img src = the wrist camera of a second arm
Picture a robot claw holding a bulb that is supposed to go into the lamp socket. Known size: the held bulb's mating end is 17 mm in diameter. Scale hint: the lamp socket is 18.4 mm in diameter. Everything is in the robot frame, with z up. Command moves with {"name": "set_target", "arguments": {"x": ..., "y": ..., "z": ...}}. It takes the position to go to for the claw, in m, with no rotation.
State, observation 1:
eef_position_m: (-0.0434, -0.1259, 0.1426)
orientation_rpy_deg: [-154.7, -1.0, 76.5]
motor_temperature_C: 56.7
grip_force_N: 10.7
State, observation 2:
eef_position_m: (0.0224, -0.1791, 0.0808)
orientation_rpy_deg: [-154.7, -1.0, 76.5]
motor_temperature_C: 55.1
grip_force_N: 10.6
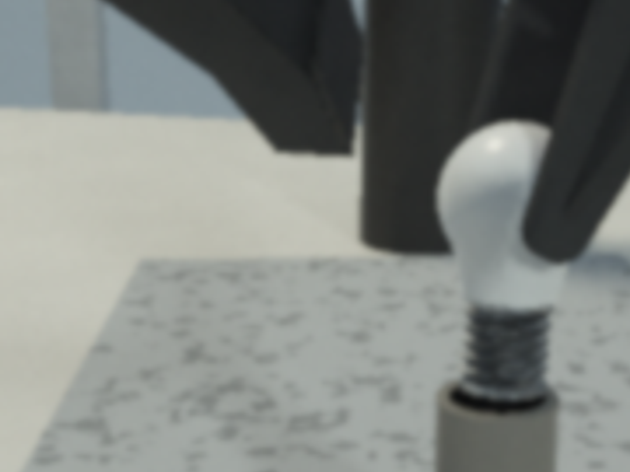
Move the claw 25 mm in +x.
{"name": "set_target", "arguments": {"x": 0.0474, "y": -0.1791, "z": 0.0808}}
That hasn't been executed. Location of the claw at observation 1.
(-0.0434, -0.1259, 0.1426)
